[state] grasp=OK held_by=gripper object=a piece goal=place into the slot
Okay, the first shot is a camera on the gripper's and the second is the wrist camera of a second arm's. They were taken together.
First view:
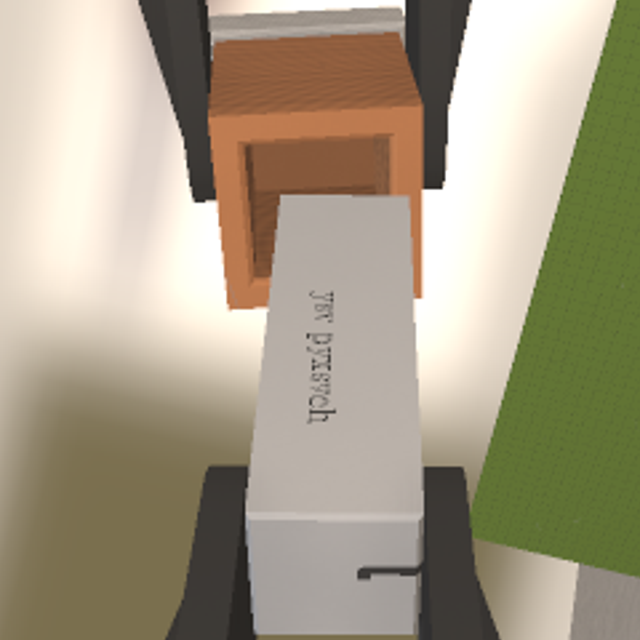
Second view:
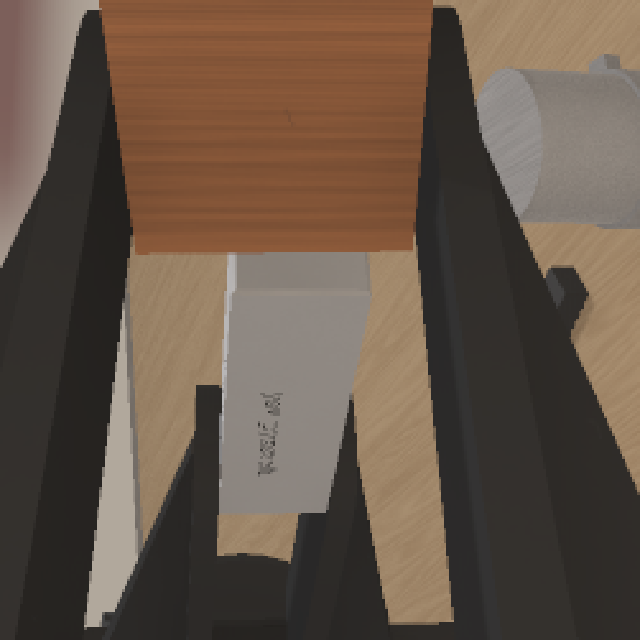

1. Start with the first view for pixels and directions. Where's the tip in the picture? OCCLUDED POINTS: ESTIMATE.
(345, 250)
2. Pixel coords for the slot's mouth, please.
(320, 212)
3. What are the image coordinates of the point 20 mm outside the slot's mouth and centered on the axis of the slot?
(326, 266)
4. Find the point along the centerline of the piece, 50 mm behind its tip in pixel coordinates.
(339, 456)
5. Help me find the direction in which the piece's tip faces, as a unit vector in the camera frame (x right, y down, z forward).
[0.01, -0.67, 0.74]
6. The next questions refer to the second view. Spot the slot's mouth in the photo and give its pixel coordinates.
(275, 153)
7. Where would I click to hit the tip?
(299, 234)
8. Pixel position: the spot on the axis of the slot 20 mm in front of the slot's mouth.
(278, 250)
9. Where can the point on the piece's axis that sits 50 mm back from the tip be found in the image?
(278, 405)
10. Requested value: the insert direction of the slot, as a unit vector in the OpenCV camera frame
[0.00, -0.77, -0.64]
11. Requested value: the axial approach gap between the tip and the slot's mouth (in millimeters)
15.9 mm
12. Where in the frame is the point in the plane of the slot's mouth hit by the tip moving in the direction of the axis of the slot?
(299, 155)
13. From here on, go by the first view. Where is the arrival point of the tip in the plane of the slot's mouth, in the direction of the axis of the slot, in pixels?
(339, 208)
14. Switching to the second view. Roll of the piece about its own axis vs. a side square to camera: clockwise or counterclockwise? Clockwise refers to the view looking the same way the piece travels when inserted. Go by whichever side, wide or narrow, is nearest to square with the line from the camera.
clockwise
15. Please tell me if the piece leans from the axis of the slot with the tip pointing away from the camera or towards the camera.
towards
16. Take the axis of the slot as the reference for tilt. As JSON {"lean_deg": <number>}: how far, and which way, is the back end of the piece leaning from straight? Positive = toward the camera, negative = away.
{"lean_deg": -5}
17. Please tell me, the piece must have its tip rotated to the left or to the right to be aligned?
To the left.
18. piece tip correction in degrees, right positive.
-4
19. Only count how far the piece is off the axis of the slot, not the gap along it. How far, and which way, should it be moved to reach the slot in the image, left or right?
3.1 mm left
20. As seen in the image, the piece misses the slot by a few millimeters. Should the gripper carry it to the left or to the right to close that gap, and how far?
To the left, 3.1 mm
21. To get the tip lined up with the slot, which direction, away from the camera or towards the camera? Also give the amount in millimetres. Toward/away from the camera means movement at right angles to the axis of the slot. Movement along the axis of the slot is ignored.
away, 0.6 mm
